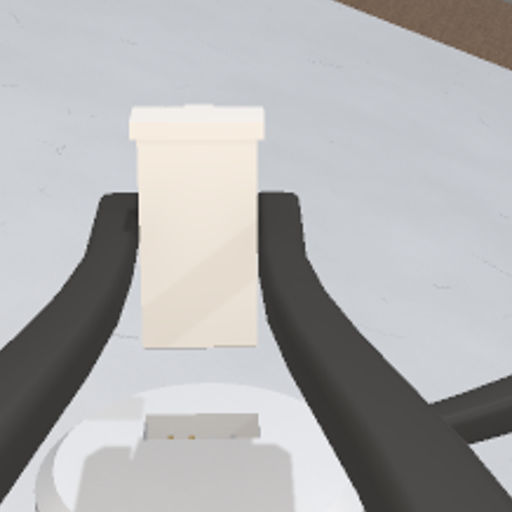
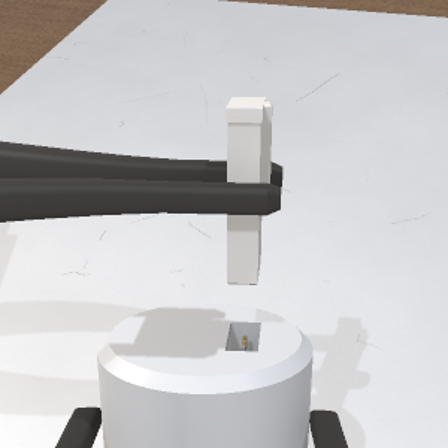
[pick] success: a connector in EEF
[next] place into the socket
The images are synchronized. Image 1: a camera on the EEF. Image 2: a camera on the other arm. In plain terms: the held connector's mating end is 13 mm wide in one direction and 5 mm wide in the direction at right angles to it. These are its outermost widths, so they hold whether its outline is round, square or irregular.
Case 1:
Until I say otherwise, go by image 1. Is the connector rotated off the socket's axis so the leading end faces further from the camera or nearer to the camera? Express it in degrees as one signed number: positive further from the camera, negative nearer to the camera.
0
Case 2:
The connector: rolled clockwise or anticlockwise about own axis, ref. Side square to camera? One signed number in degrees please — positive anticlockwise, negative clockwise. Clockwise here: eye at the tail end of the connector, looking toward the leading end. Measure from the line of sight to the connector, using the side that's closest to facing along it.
-2
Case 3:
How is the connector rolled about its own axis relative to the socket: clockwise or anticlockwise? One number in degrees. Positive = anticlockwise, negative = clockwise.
0
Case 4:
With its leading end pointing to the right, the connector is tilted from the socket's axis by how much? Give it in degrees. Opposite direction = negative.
0
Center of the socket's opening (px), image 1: (201, 426)
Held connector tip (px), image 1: (200, 339)
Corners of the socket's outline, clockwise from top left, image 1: (145, 414), (258, 413), (259, 438), (142, 439)
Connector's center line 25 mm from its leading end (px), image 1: (197, 135)
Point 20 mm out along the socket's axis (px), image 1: (199, 272)
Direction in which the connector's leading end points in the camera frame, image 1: [-0.01, 0.95, 0.32]
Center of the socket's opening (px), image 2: (243, 336)
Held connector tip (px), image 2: (244, 272)
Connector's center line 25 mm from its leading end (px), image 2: (246, 118)
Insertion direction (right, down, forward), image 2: [-0.01, 0.89, 0.45]
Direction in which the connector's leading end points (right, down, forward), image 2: [-0.01, 0.89, 0.45]
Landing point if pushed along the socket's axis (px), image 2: (243, 336)
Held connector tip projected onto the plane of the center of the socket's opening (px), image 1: (201, 426)
